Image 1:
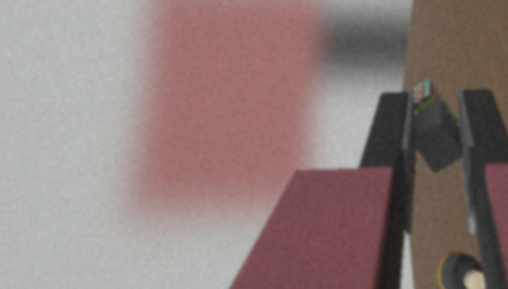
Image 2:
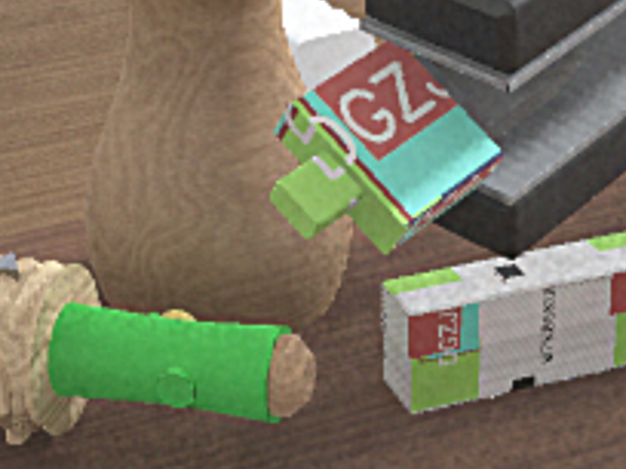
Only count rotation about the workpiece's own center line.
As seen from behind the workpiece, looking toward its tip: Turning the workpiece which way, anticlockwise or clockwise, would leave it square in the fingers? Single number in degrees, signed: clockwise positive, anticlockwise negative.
32

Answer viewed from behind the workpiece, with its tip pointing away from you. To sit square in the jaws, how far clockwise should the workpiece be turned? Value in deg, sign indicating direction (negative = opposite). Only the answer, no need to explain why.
32

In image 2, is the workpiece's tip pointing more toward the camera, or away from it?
Toward

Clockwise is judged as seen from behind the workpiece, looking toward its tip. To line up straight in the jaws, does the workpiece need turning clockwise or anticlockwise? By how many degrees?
32° clockwise
